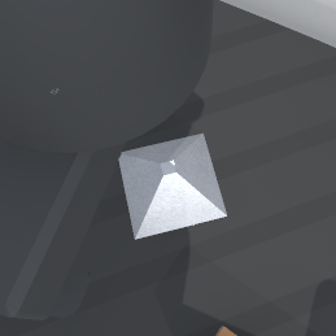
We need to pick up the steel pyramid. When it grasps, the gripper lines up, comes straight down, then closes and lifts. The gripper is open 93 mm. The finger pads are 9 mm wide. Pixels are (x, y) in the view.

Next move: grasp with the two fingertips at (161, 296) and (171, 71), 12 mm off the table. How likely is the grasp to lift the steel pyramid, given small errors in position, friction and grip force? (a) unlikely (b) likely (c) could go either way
a
